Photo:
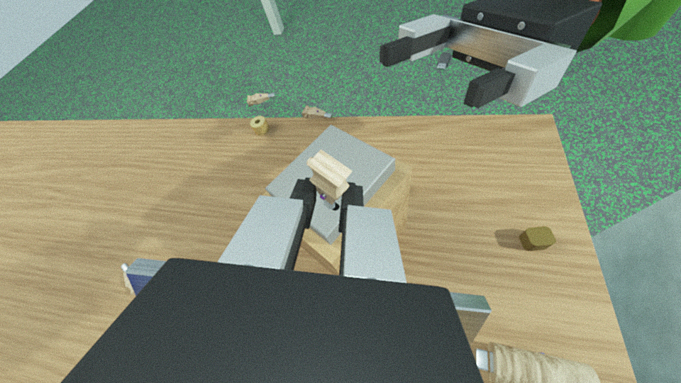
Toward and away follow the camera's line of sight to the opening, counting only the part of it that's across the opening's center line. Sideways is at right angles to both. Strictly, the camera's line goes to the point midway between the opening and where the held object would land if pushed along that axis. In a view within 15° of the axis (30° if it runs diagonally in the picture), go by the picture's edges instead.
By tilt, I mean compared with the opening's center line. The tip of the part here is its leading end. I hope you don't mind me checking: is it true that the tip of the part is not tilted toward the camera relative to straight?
Yes
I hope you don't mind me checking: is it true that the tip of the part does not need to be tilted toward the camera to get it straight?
No
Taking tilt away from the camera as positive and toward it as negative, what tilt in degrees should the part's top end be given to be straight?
+12°
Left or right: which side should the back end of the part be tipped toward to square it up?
Left
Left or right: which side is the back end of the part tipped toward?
Right
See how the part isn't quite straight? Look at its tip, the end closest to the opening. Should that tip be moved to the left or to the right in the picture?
Right
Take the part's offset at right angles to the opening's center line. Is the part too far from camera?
No
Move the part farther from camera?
Yes
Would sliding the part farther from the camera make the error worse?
No
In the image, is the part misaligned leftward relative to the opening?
Yes
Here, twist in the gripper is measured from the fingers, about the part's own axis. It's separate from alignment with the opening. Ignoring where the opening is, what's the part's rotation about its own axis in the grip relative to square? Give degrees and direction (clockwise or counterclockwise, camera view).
32° clockwise
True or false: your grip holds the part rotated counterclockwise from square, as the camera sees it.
False
